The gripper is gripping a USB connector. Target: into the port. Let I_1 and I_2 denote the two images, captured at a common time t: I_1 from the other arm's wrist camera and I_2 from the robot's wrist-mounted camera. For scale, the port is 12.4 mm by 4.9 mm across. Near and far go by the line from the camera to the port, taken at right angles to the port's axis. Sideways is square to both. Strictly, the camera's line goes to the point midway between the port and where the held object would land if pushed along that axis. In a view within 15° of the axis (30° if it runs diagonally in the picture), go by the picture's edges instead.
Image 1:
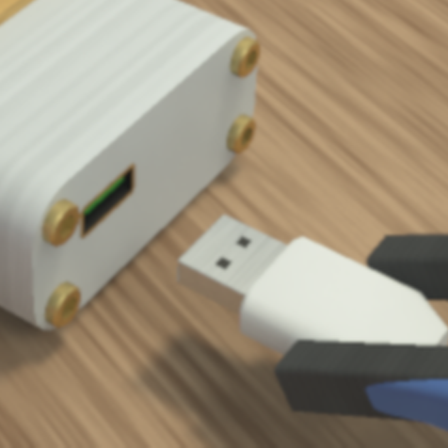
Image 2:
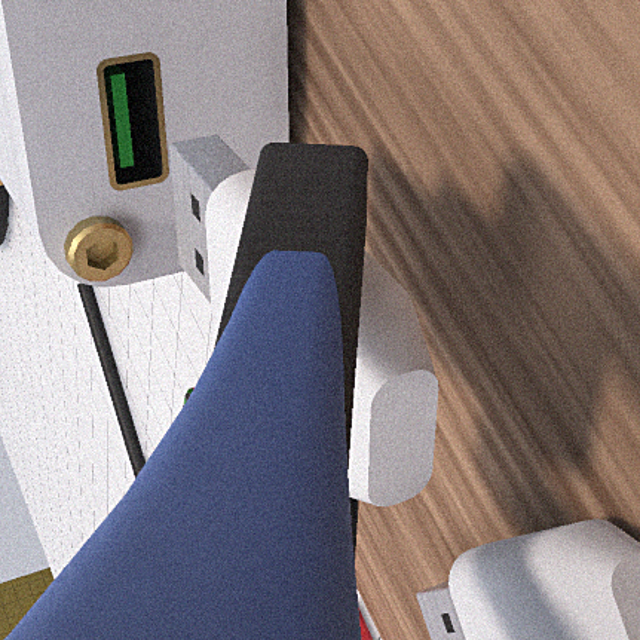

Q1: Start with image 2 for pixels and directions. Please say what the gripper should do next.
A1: It's lined up and straight, so guide it straight in.
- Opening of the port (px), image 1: (108, 200)
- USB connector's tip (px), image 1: (200, 247)
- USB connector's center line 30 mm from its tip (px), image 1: (383, 339)
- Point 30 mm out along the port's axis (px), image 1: (278, 285)
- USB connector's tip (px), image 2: (197, 200)
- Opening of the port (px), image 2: (134, 123)
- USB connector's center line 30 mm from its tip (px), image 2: (354, 383)
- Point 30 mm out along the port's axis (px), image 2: (257, 270)
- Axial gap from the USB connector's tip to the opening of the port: 17 mm
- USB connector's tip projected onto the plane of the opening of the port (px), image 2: (134, 125)
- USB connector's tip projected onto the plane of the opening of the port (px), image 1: (107, 201)
